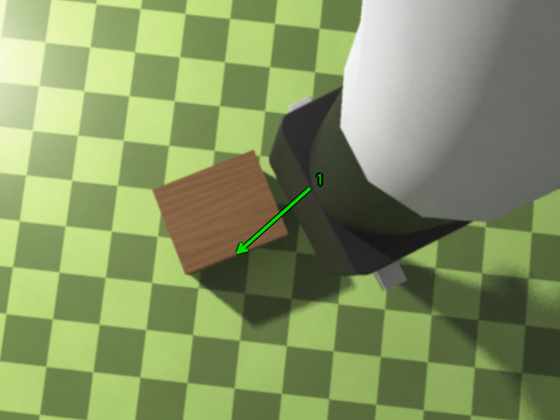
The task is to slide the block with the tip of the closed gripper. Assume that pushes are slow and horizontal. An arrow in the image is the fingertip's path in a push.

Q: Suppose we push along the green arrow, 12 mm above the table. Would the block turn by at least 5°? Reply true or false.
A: true
